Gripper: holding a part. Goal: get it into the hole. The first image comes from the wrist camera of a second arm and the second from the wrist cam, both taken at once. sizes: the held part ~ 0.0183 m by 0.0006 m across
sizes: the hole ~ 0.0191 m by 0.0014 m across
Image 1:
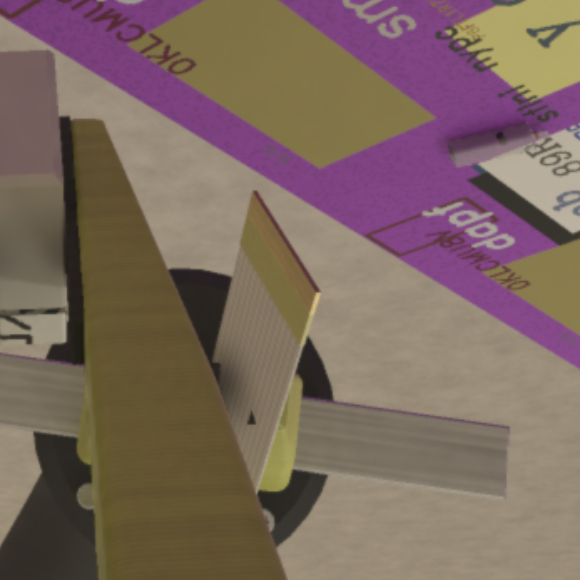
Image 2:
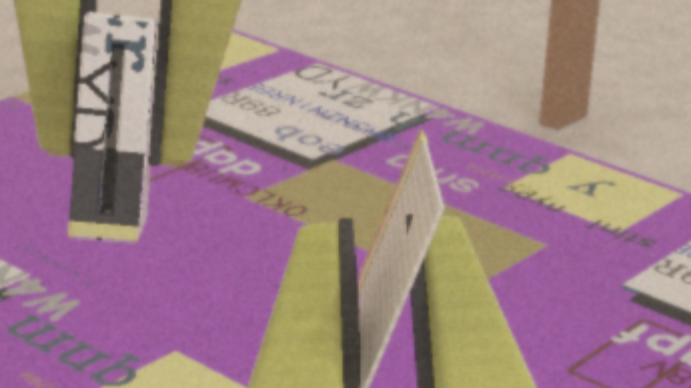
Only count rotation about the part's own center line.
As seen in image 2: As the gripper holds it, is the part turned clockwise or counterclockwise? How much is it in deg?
Clockwise, 26°
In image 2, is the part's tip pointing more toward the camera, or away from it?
Away
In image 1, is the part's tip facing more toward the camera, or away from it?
Toward
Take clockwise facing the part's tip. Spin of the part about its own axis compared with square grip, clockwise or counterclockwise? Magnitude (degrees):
Counterclockwise, 26°
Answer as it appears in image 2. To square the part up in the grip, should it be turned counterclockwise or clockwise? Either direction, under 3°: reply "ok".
Counterclockwise
